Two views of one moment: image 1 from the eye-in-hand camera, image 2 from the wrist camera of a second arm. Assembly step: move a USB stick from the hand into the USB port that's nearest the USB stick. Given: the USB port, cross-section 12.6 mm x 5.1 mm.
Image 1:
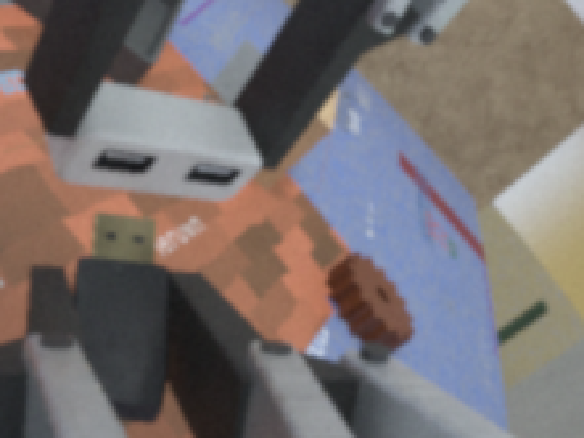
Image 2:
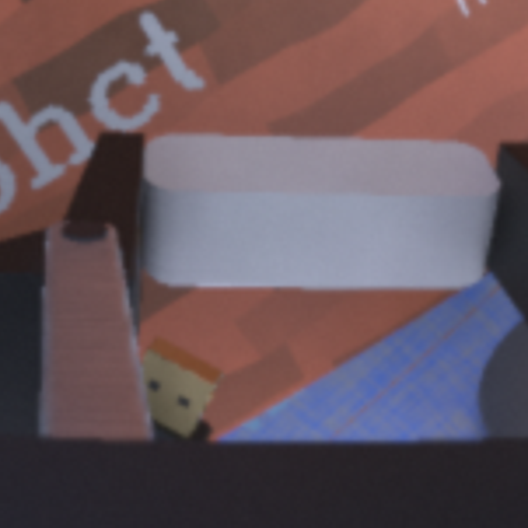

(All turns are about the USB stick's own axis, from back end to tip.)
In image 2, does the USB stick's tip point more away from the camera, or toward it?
Toward
